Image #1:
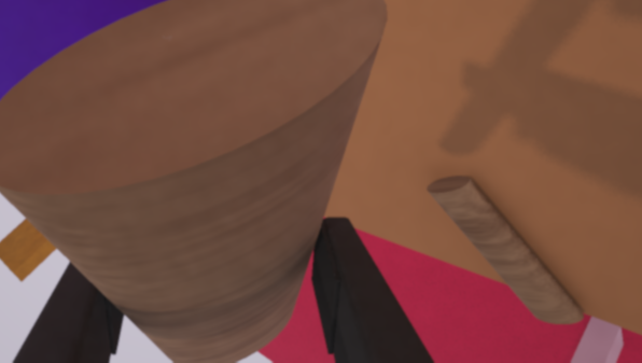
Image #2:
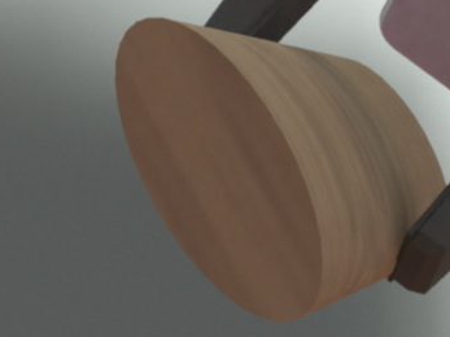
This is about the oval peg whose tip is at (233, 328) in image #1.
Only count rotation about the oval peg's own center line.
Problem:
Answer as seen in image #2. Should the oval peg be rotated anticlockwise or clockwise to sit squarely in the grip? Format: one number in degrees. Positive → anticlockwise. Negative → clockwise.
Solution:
+25
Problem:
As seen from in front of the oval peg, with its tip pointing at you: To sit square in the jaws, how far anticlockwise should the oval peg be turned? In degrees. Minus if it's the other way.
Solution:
+25
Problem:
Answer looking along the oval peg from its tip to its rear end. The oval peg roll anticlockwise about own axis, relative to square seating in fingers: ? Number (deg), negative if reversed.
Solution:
-25
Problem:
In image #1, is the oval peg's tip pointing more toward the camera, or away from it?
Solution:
away
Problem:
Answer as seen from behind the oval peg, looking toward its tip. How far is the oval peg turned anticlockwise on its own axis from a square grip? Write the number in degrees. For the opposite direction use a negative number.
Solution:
+25
